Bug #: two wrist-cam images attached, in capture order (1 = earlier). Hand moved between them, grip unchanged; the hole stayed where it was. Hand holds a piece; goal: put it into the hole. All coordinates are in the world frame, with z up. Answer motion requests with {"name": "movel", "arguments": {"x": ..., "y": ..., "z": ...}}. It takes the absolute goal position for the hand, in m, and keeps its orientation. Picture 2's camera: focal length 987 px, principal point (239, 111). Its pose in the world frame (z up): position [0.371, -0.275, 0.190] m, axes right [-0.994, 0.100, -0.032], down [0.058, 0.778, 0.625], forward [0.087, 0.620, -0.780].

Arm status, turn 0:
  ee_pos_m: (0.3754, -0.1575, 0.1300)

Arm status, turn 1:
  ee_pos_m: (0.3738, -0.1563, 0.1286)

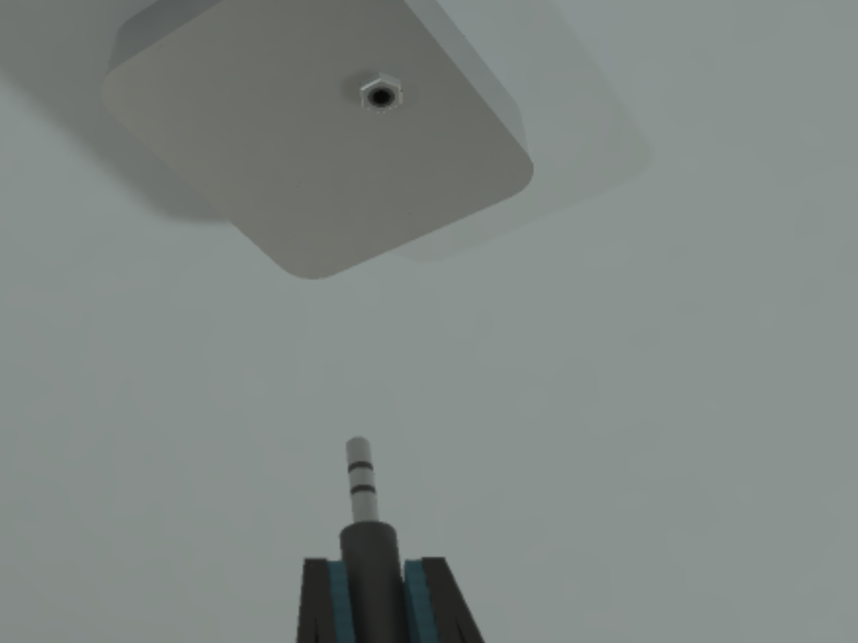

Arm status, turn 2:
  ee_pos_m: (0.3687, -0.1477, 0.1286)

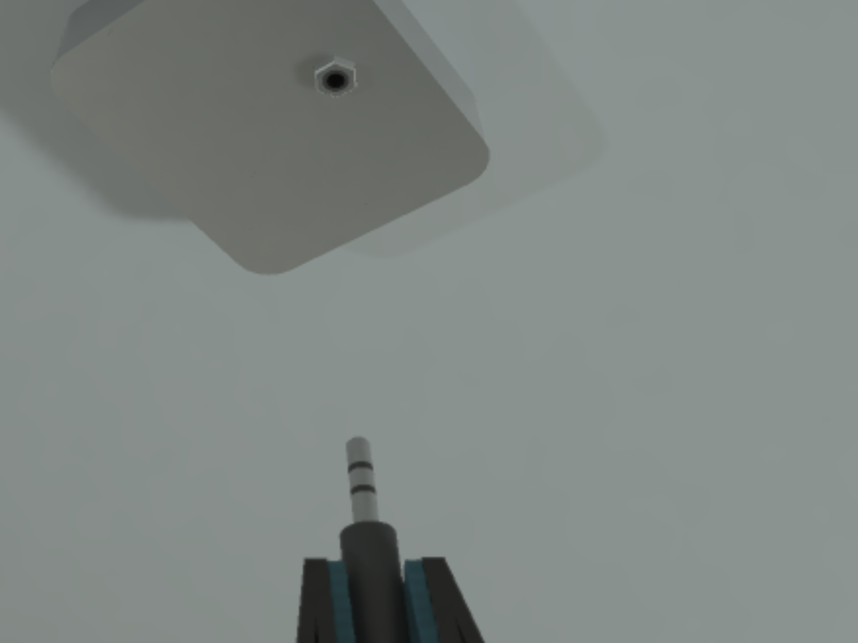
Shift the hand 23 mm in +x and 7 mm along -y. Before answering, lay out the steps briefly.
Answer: Now at (0.3687, -0.1477, 0.1286)
Move by (0.0230, -0.0070, 0.0000)
x: 0.3687 + 0.0230 = 0.3917
y: -0.1477 - 0.0070 = -0.1547
z: 0.1286 + 0.0000 = 0.1286
Answer: {"name": "movel", "arguments": {"x": 0.3917, "y": -0.1547, "z": 0.1286}}
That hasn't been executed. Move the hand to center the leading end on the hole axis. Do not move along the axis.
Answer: {"name": "movel", "arguments": {"x": 0.3681, "y": -0.1470, "z": 0.1286}}
